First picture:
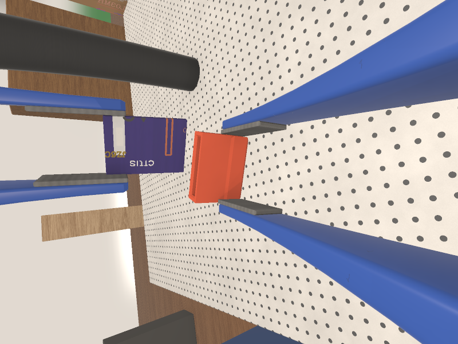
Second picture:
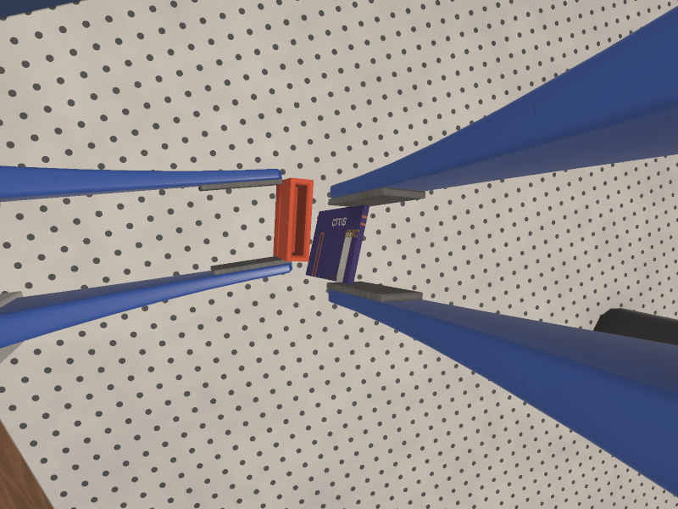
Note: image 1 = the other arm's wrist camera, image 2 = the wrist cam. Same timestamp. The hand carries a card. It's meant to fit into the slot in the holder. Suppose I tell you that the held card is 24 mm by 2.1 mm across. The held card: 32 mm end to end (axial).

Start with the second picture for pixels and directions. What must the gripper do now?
Swing the card's tail end 5° toward the bottom of the picture and 4° toward the viewer, pivoting on its leading end. Twist it 11° anticlockwise, as seen from its tail end. Move the card 7.5 mm toward the top of the picture and 5.8 mm toward the viewer. Then guide it straight in.

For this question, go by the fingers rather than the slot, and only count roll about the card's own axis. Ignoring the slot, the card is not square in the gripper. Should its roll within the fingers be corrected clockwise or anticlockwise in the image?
Anticlockwise

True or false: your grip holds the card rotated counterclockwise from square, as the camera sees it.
False

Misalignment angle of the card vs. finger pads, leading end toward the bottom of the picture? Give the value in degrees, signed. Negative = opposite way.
0
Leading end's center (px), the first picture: (184, 146)
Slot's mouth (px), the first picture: (195, 166)
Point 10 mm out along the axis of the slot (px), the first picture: (172, 166)
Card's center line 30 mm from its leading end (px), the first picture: (110, 146)
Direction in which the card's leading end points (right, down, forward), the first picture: [0.91, -0.04, 0.40]
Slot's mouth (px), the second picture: (300, 220)
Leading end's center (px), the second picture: (314, 243)
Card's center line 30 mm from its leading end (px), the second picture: (355, 244)
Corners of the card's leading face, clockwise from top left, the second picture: (318, 211), (323, 213), (310, 276), (305, 274)
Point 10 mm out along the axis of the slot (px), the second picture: (308, 221)
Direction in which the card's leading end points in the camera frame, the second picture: [-0.47, -0.04, 0.88]
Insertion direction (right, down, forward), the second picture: [-0.39, -0.12, 0.91]
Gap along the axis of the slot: 3.8 mm
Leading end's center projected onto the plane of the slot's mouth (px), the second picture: (311, 242)
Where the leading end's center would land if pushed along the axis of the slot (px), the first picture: (192, 146)
